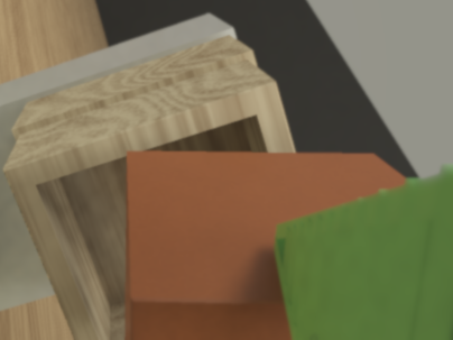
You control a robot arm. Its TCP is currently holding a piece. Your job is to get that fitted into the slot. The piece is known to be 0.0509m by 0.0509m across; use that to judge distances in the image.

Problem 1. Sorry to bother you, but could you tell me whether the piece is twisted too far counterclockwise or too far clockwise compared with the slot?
Clockwise
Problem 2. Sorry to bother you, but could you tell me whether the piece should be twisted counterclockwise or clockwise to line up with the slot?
Counterclockwise
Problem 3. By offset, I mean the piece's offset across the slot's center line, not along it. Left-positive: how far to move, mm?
12.9 mm
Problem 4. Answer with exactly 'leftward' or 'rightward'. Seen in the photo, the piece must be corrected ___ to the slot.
leftward
